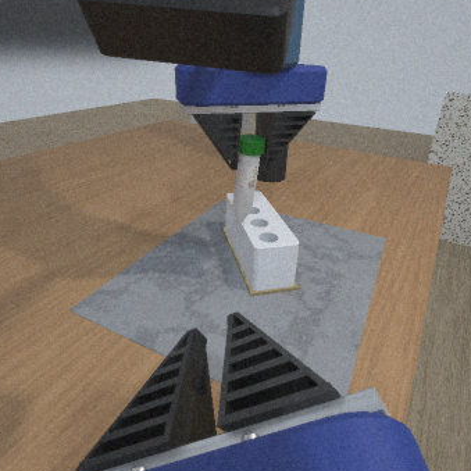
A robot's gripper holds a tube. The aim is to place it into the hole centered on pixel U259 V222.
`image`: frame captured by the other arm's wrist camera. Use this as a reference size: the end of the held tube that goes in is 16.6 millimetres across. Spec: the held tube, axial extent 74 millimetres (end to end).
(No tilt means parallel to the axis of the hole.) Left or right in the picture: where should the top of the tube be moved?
Left

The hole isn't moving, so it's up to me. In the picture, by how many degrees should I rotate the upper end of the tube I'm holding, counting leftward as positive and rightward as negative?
5°

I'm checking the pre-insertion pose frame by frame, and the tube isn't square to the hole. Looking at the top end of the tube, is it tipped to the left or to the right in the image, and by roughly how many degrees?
To the right, about 5°

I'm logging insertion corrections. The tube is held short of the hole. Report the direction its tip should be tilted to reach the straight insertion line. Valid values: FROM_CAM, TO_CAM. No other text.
TO_CAM

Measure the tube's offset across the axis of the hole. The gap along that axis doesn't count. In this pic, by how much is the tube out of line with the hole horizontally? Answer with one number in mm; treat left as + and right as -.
+17.5 mm

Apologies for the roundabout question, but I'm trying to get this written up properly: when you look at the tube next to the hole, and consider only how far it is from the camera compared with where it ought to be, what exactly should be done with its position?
Move it farther from the camera
